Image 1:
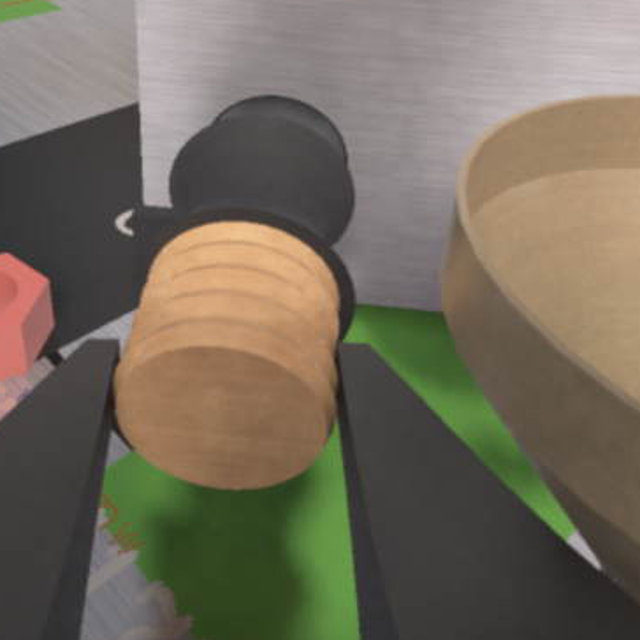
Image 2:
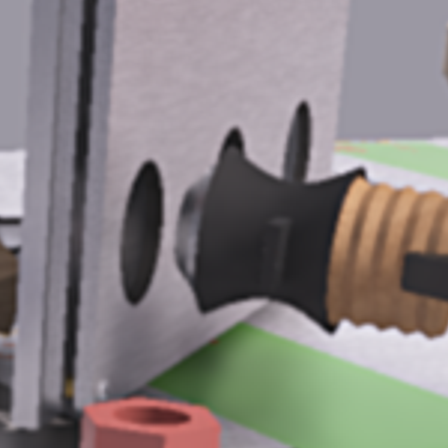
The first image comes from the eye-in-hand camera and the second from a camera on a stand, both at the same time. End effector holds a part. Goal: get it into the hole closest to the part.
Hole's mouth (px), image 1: (273, 162)
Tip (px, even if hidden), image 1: (264, 176)
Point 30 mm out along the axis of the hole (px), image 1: (257, 243)
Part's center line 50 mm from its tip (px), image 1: (231, 362)
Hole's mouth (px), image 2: (142, 233)
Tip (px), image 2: (186, 226)
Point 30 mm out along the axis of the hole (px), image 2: (271, 247)
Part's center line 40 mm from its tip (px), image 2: (362, 254)
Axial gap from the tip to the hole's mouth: 0.0105 m
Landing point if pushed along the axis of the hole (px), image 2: (142, 221)
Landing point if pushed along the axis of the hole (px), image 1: (269, 151)
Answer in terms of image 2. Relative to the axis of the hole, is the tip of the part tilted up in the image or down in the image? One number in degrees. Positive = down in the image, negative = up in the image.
-3
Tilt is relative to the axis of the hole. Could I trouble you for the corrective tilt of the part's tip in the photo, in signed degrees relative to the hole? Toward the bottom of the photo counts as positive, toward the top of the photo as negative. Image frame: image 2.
+3°
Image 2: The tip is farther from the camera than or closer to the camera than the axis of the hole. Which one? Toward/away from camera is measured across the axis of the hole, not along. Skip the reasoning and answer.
Closer
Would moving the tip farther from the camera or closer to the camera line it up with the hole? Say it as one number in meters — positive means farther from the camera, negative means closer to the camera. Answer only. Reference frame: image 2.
0.0014
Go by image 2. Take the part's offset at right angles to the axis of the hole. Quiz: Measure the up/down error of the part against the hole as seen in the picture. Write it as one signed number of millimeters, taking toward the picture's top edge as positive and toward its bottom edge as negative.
+2.5 mm
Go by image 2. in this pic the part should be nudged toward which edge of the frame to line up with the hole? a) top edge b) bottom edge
b
